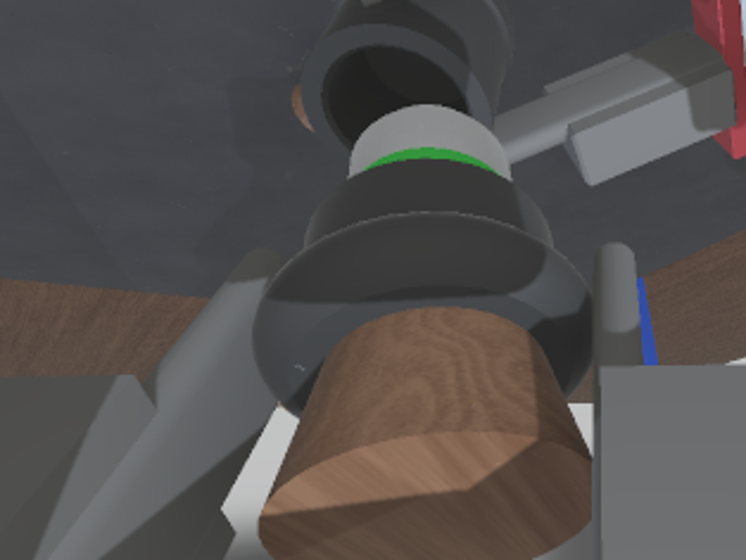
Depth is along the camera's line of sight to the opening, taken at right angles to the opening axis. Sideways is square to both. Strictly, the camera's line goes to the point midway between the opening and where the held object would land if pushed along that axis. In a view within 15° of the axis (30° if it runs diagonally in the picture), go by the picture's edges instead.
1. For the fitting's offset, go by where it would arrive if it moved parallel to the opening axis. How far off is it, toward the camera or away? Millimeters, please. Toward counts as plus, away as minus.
+5.0 mm
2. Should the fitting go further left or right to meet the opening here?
left
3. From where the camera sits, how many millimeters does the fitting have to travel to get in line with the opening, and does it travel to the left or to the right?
8.6 mm, to the left
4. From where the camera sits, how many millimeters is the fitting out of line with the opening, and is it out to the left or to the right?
8.6 mm, to the right
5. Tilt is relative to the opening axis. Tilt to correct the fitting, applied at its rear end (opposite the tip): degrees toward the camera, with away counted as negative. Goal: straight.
-5°
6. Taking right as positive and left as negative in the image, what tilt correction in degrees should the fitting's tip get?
9°
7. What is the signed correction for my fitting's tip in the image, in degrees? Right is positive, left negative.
9°
